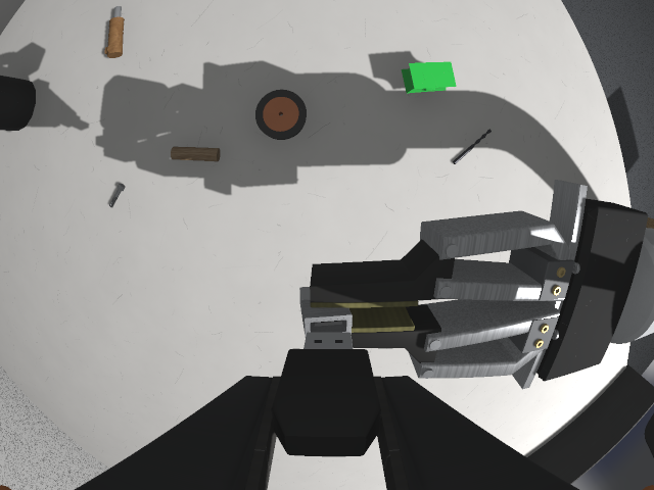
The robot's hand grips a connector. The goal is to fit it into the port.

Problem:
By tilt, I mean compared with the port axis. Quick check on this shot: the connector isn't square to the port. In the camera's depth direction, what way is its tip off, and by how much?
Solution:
Away from the camera, 11°
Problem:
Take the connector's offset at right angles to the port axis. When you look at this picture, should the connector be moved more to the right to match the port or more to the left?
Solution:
right
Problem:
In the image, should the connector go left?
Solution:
No
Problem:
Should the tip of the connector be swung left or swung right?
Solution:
It should be swung left.
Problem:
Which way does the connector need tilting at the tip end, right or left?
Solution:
Left
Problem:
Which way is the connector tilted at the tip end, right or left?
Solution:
Right
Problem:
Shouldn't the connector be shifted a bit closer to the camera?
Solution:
No
